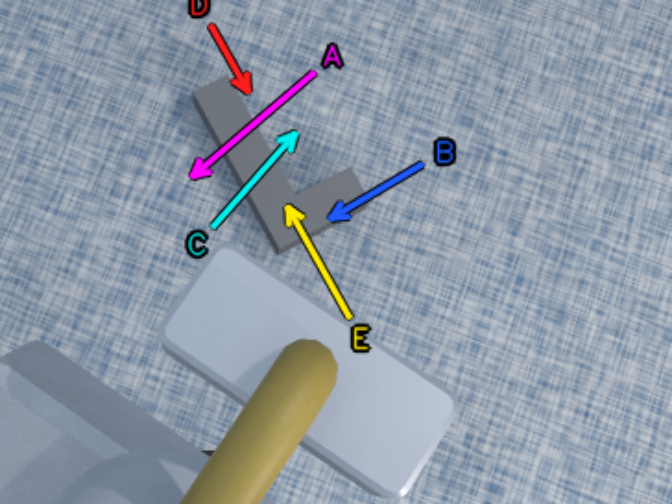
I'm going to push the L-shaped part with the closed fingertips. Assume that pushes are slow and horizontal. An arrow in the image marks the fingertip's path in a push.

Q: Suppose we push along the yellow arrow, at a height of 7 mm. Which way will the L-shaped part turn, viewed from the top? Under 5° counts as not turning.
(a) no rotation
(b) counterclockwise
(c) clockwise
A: a
